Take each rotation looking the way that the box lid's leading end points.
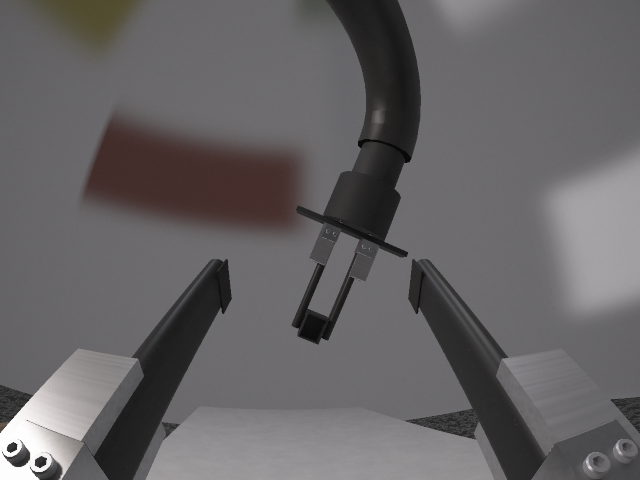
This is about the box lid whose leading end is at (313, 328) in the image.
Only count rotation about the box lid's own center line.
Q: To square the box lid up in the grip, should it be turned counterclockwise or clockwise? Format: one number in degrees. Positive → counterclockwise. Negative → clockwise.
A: 0
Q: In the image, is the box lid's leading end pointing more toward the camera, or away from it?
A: Toward
